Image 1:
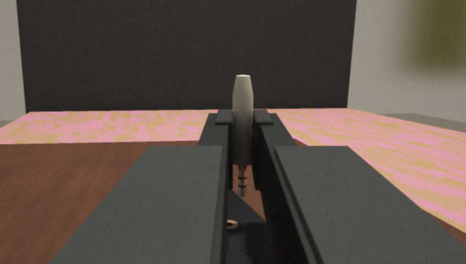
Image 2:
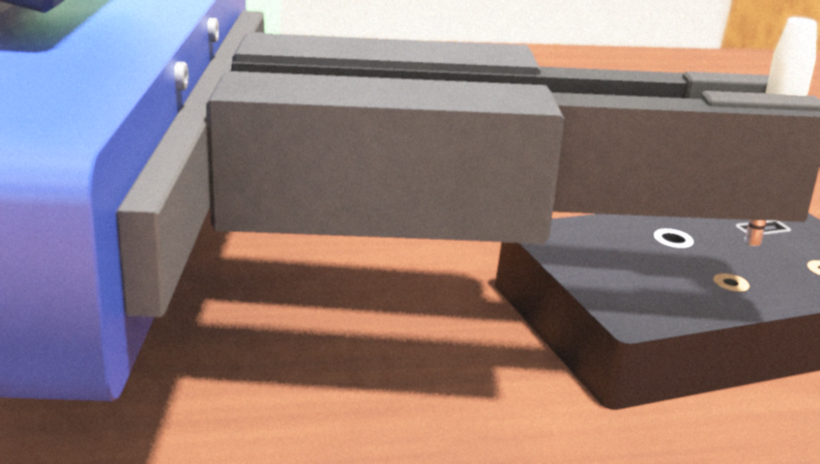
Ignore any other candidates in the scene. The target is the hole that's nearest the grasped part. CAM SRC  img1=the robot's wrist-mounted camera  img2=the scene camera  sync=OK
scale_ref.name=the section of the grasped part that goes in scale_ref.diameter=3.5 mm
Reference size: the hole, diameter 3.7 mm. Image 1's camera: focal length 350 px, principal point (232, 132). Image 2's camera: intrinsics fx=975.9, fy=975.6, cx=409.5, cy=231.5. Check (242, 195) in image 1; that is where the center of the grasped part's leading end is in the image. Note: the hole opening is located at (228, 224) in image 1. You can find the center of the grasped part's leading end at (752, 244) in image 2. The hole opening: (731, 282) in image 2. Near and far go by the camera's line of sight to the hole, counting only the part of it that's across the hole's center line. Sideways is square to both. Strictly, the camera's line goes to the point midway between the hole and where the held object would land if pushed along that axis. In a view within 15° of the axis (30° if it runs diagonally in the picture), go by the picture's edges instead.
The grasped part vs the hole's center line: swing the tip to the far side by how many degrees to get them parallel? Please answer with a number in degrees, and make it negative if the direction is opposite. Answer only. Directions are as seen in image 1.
-2
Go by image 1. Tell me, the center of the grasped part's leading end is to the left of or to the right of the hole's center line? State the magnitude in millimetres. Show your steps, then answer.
Tip at (242, 195), hole at (228, 224)
Gap along the axis ≈ 12.5 mm
Pushed straight in, it lands at (241, 224)
Its miss has a component of 12.4 px right
Scale that way ≈ 2.42 px/mm
Offset = 12.4 / 2.42 = 5.1 mm
=> right, 5.1 mm
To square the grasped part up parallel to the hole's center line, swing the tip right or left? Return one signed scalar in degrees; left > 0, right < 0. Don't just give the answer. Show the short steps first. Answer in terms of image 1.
Tip at (242, 195)
30 mm back along its center line: (242, 123)
If it were straight, that would be at (244, 123)
The difference has a component of 2.1 px left
At about 2.58 px/mm, that's 2.1 / 2.58 = 0.8 mm
Its upper end leans asin(0.8 / 30) = 2° that way, so its tip points right
=> 2
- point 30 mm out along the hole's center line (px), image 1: (230, 153)
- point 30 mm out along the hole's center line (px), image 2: (765, 160)
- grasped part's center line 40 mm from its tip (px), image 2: (792, 63)
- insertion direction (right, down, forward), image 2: [-0.09, 0.89, 0.45]
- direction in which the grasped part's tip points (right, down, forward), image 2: [-0.05, 0.90, 0.43]
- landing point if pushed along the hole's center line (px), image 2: (738, 293)
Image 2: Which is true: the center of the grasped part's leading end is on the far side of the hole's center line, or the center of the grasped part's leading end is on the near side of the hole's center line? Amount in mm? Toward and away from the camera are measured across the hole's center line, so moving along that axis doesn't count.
near side, 4.6 mm
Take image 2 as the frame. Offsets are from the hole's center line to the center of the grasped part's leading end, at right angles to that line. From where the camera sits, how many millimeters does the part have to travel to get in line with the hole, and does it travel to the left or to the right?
2.1 mm, to the left
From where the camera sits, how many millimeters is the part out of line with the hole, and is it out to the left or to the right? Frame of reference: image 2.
2.1 mm, to the right
